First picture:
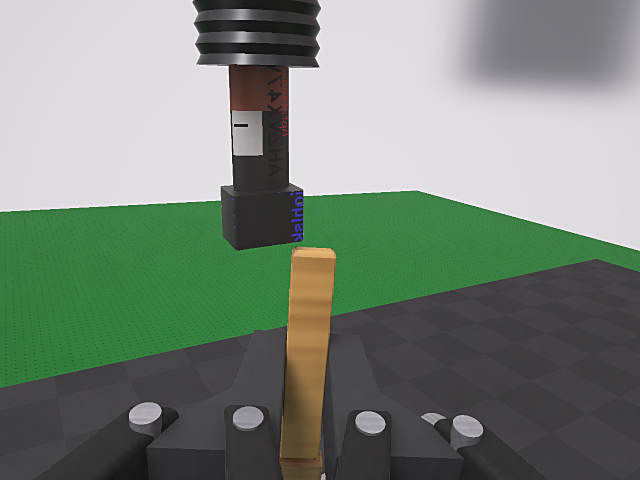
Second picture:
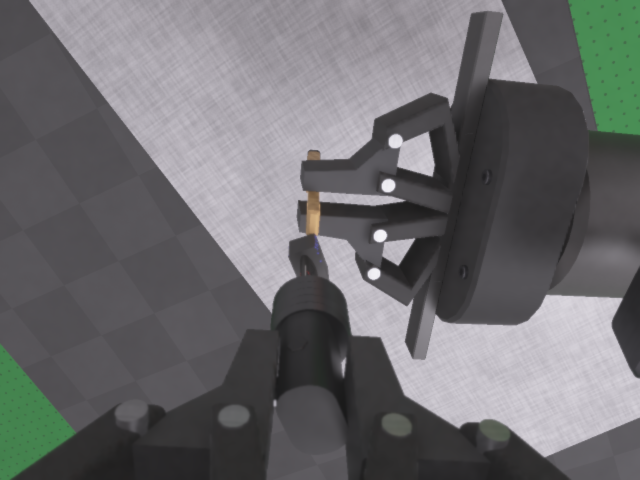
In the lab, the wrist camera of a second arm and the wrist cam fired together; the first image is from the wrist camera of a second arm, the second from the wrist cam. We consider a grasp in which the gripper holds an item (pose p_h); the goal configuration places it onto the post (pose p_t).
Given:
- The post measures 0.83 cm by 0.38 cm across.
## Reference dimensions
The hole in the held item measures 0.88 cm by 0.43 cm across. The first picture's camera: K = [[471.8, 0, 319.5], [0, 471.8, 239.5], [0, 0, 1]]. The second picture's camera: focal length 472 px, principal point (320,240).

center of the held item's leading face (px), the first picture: (262,239)
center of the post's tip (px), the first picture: (314,249)
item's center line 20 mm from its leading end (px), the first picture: (260,129)
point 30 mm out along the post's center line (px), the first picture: (326,80)
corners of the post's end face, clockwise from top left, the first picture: (295,245), (332,247), (333,252), (295,250)
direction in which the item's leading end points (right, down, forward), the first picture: [-0.02, 0.95, 0.33]
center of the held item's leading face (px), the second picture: (308,254)
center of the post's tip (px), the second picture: (312,224)
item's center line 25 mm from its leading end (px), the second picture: (309,298)
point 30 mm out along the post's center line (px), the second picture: (312,266)
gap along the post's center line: 0.0013 m
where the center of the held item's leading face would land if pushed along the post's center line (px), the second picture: (308,252)
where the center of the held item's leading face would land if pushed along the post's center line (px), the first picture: (262,245)
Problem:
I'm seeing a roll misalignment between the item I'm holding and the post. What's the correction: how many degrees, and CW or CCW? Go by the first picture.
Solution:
23° CW
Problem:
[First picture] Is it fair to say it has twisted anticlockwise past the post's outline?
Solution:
Yes
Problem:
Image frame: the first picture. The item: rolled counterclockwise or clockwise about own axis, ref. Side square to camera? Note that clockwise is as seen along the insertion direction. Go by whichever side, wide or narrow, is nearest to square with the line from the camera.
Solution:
counterclockwise
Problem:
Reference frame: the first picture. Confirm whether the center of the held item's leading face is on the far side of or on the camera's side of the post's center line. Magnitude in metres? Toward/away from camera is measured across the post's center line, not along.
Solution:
0.0004 m to the far side
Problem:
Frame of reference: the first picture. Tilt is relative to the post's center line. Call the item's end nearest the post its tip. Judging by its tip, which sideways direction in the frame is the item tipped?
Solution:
Right
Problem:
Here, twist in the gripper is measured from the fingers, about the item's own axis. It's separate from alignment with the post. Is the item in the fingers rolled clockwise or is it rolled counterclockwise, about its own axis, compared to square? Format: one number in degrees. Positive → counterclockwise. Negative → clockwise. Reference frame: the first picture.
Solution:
23
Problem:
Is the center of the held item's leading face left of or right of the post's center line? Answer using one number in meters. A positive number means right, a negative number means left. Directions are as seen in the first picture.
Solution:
-0.0097
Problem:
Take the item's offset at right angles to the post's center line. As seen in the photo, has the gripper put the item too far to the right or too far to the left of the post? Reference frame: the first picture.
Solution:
It has put it too far to the left.
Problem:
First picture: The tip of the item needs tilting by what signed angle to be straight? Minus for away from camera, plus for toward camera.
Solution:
+2°
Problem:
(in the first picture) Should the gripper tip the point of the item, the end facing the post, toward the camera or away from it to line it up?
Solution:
Toward the camera
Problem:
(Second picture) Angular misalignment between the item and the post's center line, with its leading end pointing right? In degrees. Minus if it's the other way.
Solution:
-1
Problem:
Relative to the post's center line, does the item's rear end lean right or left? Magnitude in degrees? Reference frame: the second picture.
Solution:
1 degree right
